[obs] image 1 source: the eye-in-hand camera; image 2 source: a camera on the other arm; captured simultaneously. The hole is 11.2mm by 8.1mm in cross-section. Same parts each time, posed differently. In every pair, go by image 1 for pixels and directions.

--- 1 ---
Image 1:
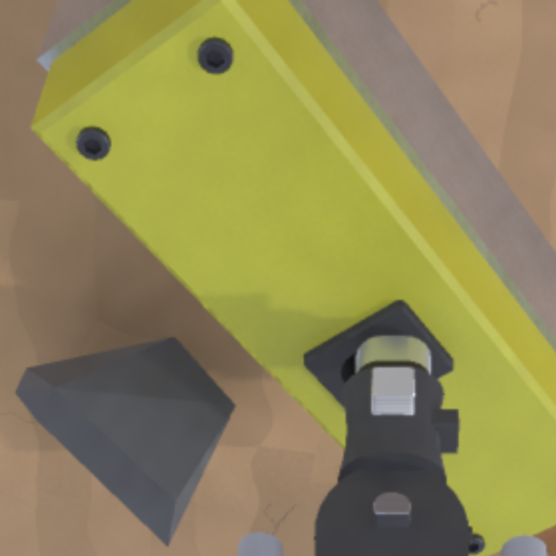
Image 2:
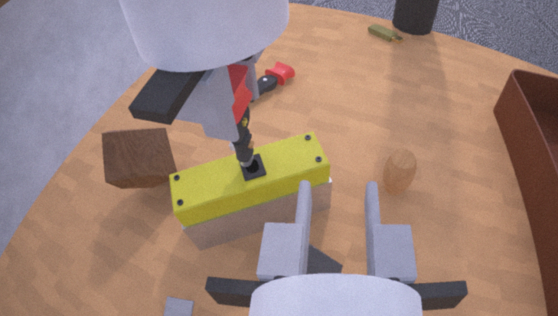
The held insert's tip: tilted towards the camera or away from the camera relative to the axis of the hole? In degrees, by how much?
2° towards
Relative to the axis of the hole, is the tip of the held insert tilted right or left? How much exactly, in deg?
3° right
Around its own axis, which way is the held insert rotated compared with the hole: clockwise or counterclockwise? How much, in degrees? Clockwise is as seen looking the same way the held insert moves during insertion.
34° clockwise
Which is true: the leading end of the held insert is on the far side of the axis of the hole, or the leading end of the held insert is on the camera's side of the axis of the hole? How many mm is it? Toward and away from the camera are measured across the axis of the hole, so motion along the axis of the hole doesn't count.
4 mm to the camera's side
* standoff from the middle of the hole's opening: 2 mm

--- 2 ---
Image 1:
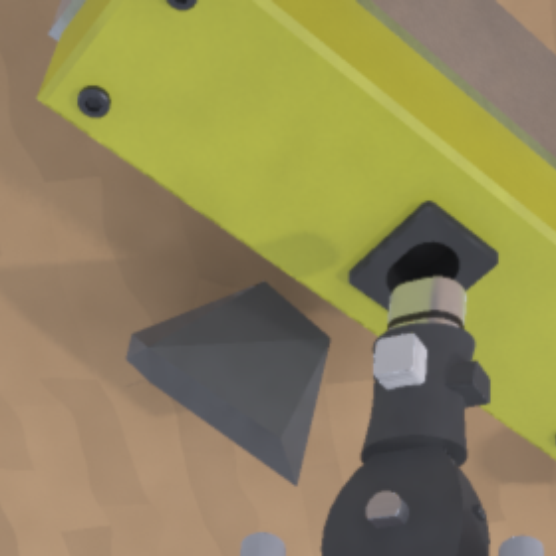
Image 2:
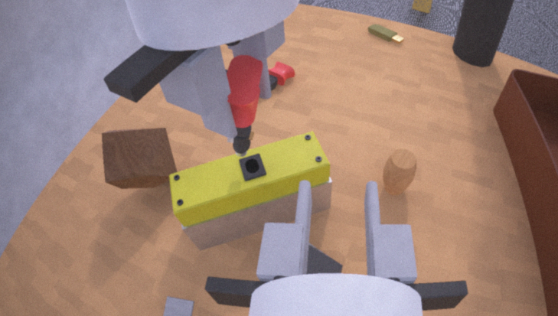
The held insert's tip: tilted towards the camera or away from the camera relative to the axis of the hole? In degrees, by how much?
16° towards
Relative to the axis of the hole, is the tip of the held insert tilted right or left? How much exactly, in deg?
5° right
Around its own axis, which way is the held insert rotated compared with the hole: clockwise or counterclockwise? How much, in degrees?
23° clockwise
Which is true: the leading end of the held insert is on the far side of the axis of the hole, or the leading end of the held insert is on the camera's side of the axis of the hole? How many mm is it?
5 mm to the camera's side
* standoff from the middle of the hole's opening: 12 mm
